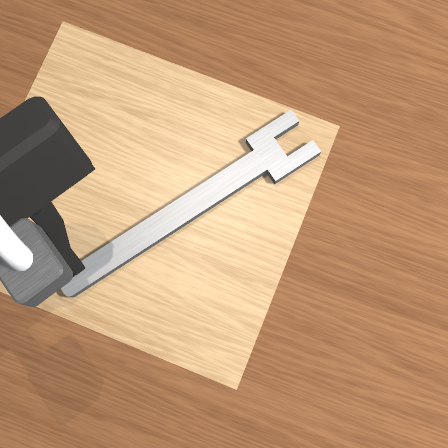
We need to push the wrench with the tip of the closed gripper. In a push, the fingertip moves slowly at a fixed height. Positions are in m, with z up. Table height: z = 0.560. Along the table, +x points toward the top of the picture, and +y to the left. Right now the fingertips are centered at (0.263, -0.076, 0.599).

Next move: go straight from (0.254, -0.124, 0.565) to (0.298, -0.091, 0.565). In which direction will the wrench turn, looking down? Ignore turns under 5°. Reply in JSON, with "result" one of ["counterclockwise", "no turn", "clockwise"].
{"result": "clockwise"}
